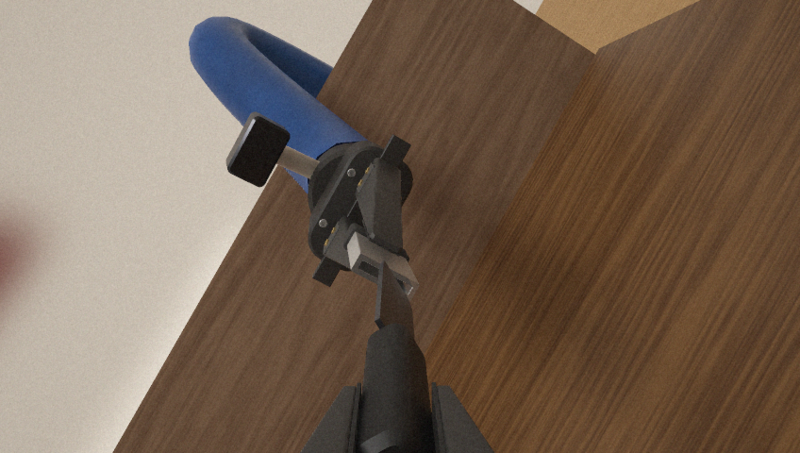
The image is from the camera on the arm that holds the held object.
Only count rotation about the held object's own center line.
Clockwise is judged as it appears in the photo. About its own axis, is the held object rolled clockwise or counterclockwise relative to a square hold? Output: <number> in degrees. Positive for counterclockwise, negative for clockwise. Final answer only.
30
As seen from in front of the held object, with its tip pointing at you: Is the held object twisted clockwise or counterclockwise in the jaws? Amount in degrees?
30° clockwise
